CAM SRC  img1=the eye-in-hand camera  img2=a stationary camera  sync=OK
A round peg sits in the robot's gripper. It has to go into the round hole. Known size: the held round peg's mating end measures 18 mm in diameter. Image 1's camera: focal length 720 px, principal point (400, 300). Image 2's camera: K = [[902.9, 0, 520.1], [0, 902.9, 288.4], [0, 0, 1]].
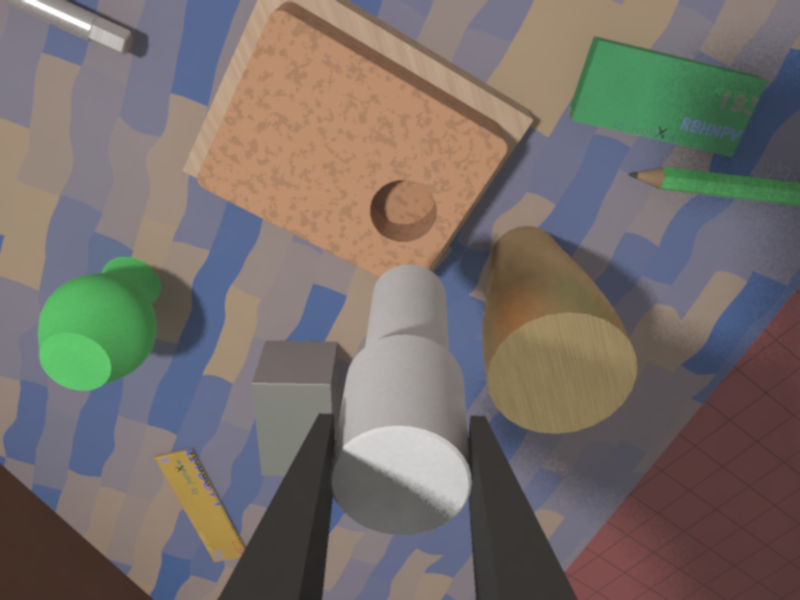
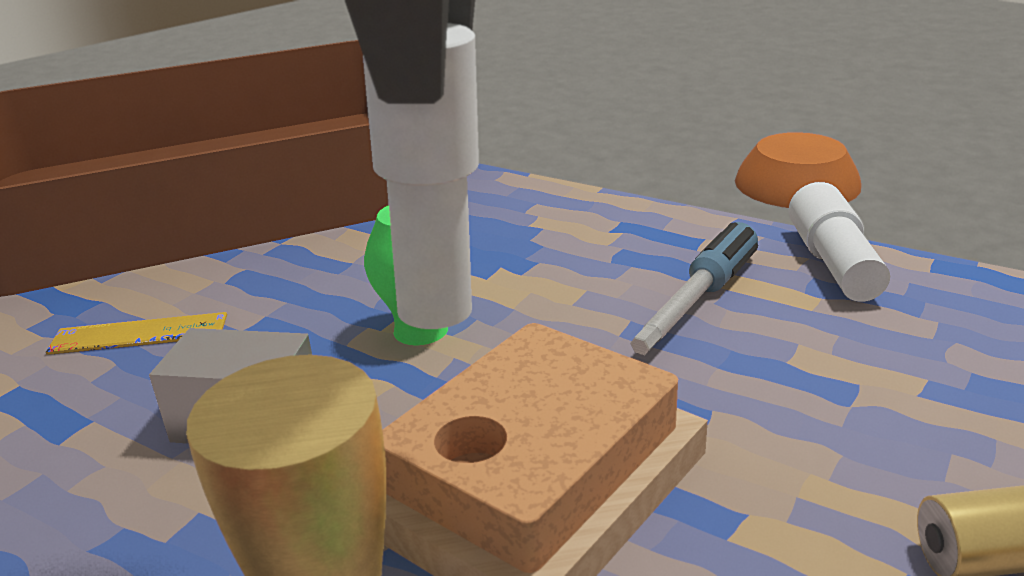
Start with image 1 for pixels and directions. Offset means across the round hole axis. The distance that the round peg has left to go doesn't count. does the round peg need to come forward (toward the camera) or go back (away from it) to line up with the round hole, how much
forward, 5.4 mm

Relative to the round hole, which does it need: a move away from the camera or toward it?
toward

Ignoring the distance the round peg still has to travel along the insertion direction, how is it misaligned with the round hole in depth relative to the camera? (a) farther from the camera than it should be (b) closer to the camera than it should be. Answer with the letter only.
a

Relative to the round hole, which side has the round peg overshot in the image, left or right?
Right

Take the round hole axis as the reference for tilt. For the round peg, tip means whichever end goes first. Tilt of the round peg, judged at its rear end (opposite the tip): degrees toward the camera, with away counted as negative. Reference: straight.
2°
